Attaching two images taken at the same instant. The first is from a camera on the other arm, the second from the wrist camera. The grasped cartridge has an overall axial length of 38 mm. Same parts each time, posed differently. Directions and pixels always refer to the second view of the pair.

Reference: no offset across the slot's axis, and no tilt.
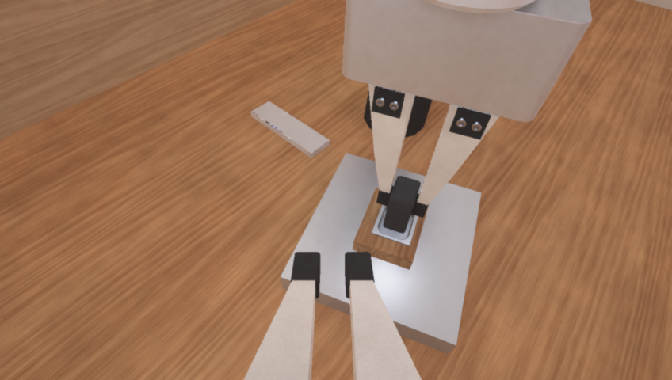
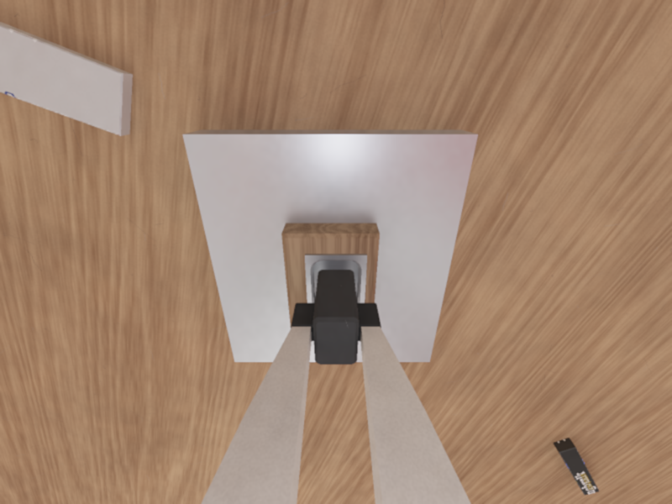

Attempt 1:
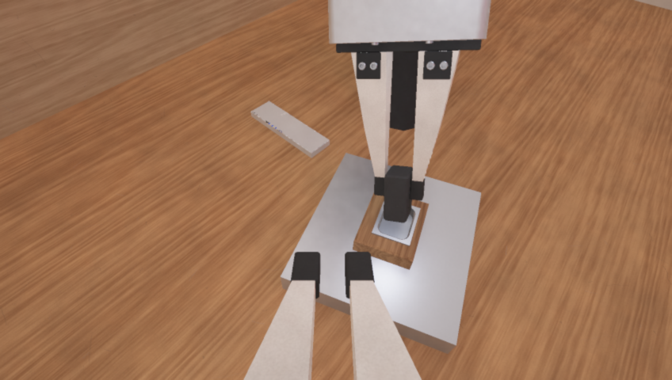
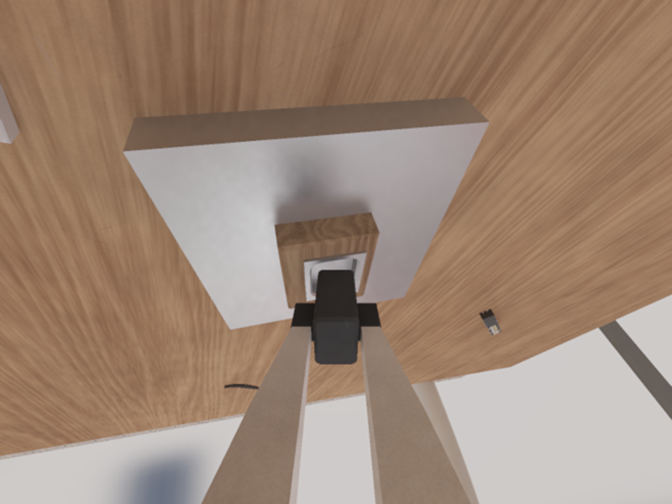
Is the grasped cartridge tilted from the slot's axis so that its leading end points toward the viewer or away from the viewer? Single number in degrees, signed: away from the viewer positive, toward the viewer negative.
27
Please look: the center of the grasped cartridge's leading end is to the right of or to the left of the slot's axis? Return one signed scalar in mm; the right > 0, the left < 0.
-0.5

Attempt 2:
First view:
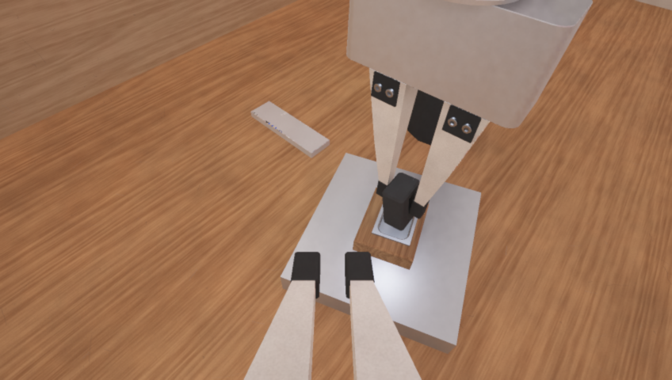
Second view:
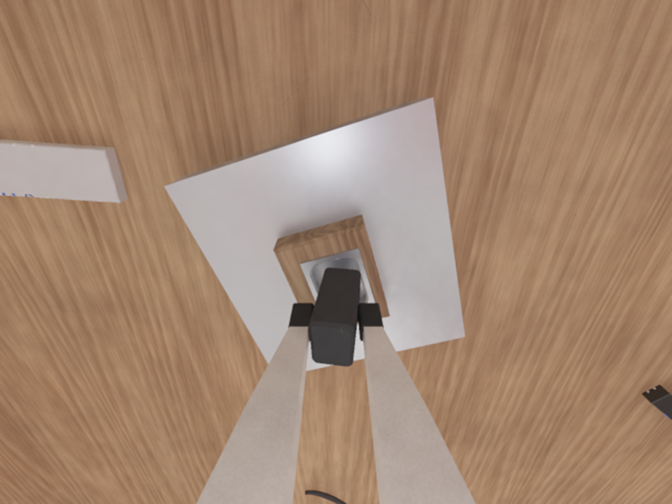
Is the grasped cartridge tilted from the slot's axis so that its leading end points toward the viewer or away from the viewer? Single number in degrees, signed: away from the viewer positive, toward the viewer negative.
-5
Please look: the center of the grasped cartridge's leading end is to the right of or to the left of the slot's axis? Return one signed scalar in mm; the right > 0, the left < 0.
1.5

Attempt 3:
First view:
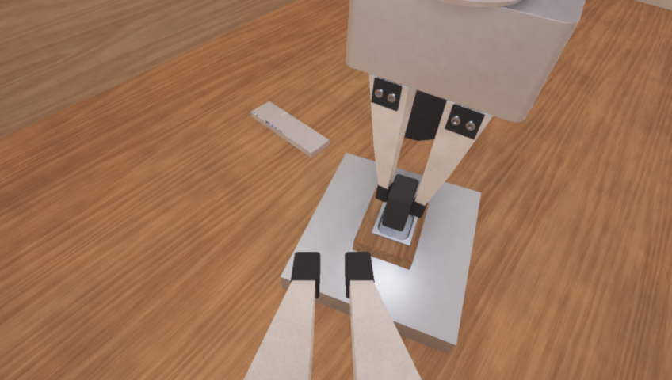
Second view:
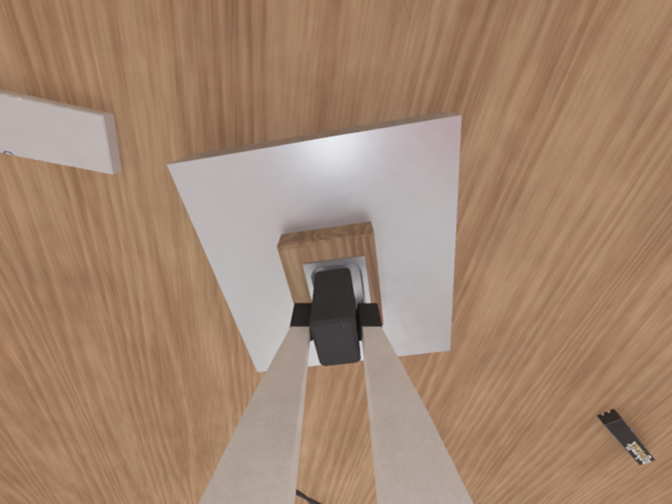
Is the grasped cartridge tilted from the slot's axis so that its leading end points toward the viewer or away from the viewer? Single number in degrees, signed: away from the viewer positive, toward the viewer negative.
0
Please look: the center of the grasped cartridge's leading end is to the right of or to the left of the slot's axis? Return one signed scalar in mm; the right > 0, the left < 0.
-1.8
